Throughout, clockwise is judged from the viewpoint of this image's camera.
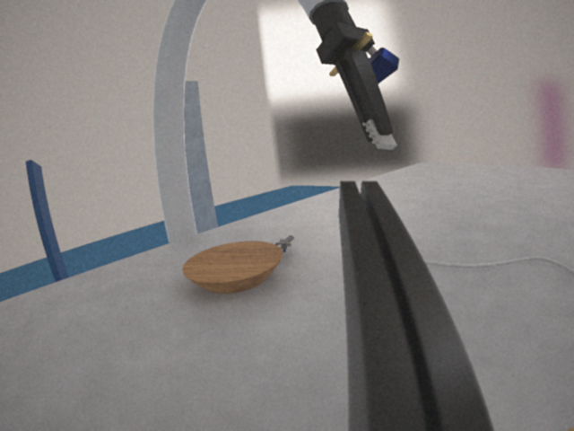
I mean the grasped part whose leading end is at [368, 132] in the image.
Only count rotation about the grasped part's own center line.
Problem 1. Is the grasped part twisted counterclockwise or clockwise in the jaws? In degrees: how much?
Counterclockwise, 14°

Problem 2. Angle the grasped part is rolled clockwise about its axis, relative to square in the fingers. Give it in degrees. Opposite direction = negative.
-14
